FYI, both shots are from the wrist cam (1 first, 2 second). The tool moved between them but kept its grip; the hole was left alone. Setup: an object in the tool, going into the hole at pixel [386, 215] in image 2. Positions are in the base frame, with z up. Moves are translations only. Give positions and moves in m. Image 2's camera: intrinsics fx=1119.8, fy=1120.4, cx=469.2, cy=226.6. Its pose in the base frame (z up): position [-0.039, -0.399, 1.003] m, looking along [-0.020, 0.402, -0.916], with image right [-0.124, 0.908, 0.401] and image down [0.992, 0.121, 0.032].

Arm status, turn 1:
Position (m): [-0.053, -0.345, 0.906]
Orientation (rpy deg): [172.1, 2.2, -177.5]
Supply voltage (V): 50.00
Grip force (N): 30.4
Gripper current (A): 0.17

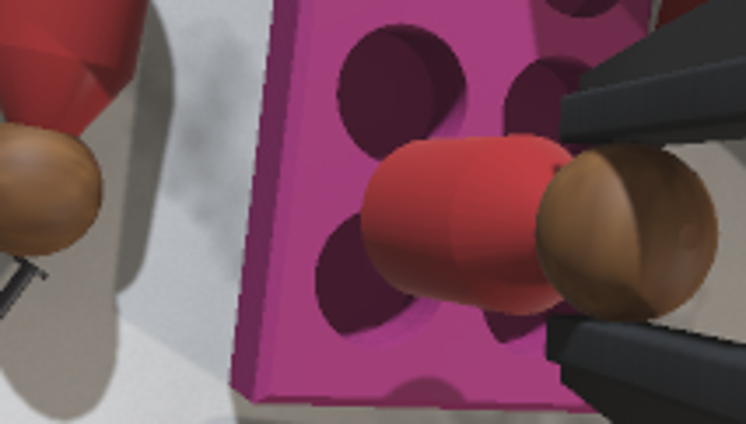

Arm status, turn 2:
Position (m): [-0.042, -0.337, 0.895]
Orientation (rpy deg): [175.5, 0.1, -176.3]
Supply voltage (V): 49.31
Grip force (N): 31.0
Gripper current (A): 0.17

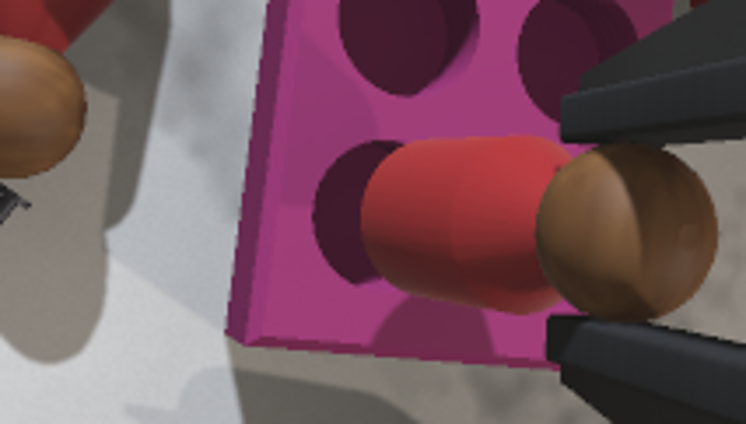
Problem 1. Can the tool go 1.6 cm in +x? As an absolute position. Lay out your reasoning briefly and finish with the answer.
Now at [-0.042, -0.337, 0.895]
Move by [0.016, 0.000, 0.000]
x: -0.042 + 0.016 = -0.026
y: -0.337 + 0.000 = -0.337
z: 0.895 + 0.000 = 0.895
=> [-0.026, -0.337, 0.895]
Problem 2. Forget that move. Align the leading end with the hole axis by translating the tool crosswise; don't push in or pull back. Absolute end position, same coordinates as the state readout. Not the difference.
[-0.042, -0.339, 0.895]
